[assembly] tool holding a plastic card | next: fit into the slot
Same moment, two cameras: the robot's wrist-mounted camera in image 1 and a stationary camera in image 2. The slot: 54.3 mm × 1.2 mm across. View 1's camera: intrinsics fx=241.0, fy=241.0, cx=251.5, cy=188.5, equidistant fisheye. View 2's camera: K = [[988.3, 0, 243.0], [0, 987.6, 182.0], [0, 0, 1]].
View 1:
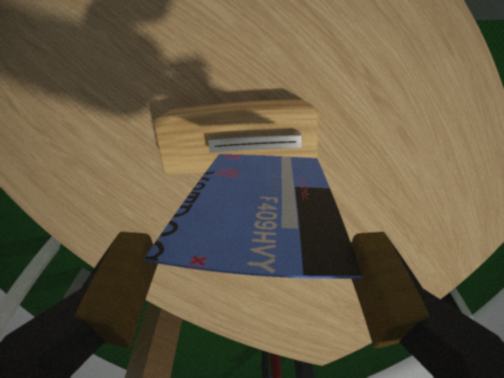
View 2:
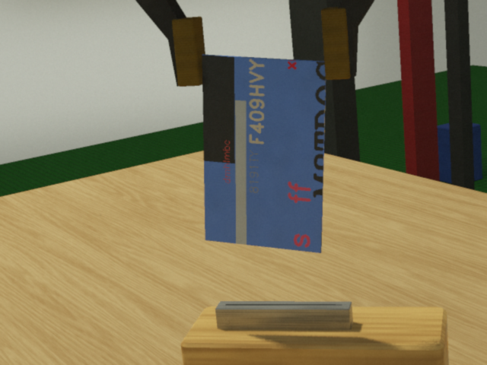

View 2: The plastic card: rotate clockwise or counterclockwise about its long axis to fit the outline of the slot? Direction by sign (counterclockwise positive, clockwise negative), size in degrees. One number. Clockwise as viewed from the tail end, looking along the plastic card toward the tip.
3
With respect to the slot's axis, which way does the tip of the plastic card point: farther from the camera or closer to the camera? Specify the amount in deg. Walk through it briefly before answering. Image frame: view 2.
If it were straight, the plastic card would be seen about 71° from end-on
It's seen about 67° from end-on
Its tail end leans 71 - 67 = 4° closer to the camera, so its tip points farther from the camera
Answer: Farther, 4°
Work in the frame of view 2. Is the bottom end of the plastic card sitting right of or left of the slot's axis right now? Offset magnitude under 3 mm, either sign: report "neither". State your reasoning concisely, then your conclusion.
Tip at (262, 246), slot at (282, 304)
Gap along the axis ≈ 28.9 mm
Pushed straight in, it lands at (267, 306)
Its miss has a component of 14.9 px left
Scale that way ≈ 2.19 px/mm
Offset = 14.9 / 2.19 = 6.8 mm
Answer: Left
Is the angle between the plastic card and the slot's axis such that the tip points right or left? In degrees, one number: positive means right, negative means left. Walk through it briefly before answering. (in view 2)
Tip at (262, 246)
50 mm back along its center line: (262, 139)
If it were straight, that would be at (252, 138)
The difference has a component of 10.3 px right
At about 2.3 px/mm, that's 10.3 / 2.3 = 4.5 mm
Its tail end leans asin(4.5 / 50) = 5° that way, so its tip points left
Answer: -5
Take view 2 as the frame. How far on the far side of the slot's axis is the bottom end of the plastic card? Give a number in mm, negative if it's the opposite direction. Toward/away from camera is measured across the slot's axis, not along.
-0.2
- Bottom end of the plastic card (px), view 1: (267, 156)
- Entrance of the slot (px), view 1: (255, 143)
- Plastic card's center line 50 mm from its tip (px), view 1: (260, 200)
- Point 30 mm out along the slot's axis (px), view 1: (256, 160)
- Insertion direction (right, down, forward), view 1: [0.00, -0.48, 0.88]
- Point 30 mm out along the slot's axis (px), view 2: (277, 242)
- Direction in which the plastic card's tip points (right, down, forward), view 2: [0.00, 0.94, 0.33]
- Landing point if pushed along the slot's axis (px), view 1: (265, 140)
